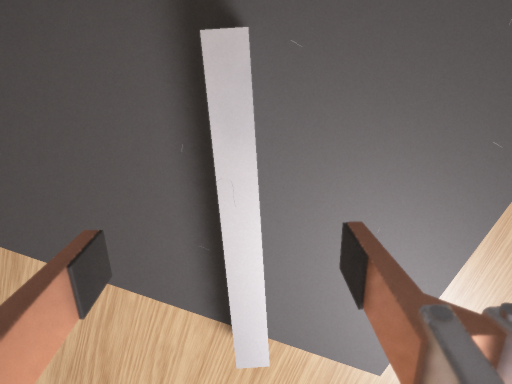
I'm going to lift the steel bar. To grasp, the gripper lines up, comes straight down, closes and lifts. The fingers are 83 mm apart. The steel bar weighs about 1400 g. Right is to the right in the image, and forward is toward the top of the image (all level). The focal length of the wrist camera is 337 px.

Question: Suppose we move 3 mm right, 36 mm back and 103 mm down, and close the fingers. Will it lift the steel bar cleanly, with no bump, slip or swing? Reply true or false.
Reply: true

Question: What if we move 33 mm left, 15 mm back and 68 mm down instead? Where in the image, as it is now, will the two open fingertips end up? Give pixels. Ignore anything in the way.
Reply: (99, 215) and (247, 210)

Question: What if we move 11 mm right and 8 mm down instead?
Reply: (145, 241) and (362, 234)

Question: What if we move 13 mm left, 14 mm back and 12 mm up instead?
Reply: (61, 307) and (307, 298)

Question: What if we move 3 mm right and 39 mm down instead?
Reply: (148, 209) and (326, 204)

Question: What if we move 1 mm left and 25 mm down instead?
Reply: (127, 222) and (322, 216)

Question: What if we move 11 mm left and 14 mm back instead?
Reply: (84, 286) and (309, 279)
